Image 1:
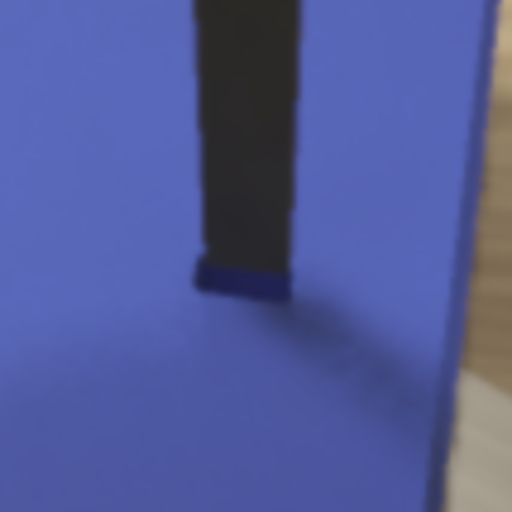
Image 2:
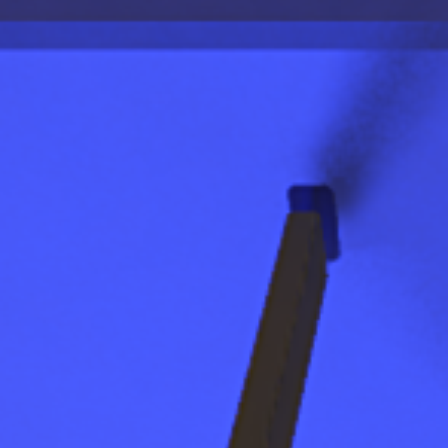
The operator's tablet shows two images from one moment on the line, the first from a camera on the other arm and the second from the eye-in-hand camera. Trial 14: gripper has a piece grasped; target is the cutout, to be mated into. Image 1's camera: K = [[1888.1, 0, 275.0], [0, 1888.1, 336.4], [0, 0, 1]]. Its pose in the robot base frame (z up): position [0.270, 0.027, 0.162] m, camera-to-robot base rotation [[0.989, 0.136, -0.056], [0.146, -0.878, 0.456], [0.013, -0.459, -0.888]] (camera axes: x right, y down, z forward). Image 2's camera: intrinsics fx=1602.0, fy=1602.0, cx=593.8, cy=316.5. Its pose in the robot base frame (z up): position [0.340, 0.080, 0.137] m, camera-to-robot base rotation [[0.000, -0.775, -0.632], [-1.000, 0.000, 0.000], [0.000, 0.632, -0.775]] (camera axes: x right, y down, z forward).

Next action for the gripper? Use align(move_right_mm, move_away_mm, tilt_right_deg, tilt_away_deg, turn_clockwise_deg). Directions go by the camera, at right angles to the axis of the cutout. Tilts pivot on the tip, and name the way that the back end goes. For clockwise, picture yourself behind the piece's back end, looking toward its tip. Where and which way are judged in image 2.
align(0.1, 0.4, 0, 0, 0)

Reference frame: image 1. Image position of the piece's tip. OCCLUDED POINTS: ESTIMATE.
(248,255)

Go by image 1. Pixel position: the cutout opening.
(243,277)

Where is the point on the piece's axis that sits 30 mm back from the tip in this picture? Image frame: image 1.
(248,38)

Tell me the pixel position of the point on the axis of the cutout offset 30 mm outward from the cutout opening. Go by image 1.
(242,71)

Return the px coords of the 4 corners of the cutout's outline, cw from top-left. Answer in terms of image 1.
(198,251), (295,264), (289,304), (191,291)

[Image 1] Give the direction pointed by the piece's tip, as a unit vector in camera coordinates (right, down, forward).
[-0.01, 0.46, 0.89]

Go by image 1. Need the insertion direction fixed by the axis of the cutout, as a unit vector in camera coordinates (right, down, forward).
[-0.01, 0.46, 0.89]

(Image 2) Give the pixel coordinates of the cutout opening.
(314,224)

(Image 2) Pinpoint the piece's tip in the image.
(307,246)

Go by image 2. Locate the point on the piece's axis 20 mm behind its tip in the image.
(271,403)

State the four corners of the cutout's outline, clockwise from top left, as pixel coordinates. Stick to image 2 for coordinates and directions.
(286,184), (332,184), (341,261), (297,261)

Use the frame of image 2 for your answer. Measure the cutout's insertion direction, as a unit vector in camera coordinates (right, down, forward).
[0.00, -0.63, 0.78]

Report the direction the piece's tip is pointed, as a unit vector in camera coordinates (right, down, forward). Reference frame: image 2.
[0.00, -0.63, 0.78]

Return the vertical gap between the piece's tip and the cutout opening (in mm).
4 mm

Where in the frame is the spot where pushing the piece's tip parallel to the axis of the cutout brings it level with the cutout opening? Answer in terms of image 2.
(313,220)

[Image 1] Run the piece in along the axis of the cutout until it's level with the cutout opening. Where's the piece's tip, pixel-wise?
(248,278)

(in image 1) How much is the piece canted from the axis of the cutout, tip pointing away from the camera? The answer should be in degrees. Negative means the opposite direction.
0
